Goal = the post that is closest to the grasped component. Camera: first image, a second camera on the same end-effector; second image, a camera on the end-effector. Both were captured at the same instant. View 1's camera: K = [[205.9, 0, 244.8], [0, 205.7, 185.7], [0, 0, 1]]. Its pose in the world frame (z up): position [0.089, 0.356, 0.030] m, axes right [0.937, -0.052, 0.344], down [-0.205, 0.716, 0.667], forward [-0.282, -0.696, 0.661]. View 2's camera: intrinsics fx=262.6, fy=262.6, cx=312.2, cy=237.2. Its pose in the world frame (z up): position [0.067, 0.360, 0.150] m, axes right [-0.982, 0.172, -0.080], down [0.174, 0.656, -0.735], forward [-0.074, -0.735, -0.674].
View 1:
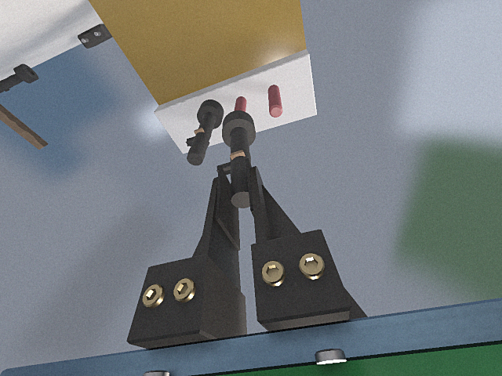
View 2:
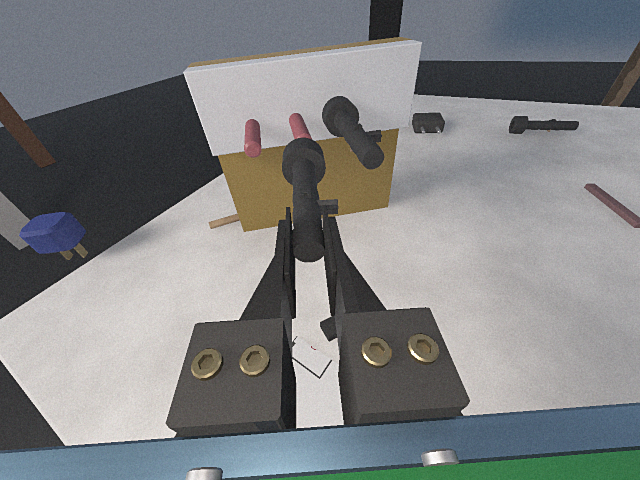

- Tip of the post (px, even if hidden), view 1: [237, 124]
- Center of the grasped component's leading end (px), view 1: [238, 125]
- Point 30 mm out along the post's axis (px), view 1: [234, 149]
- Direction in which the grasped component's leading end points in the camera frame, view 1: [-0.06, -0.68, 0.73]
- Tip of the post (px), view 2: [304, 142]
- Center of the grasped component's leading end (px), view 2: [303, 157]
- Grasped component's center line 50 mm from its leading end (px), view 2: [307, 219]
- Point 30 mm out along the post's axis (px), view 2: [314, 169]
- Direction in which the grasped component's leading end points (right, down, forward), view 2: [-0.06, -0.68, 0.73]
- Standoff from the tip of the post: 9.6 mm
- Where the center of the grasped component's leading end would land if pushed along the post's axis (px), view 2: [300, 149]
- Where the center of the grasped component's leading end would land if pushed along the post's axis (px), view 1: [239, 118]
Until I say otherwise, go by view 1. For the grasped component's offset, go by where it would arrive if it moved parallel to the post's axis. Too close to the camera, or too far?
Too close.
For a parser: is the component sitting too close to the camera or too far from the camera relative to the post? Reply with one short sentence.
It is too close to the camera.
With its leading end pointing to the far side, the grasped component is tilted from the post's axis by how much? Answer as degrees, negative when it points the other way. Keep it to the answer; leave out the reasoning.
+4
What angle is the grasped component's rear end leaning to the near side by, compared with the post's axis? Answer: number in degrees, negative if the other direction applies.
+4
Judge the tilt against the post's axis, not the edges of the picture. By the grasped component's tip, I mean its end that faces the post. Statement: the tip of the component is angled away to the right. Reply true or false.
false
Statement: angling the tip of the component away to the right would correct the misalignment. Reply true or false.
true
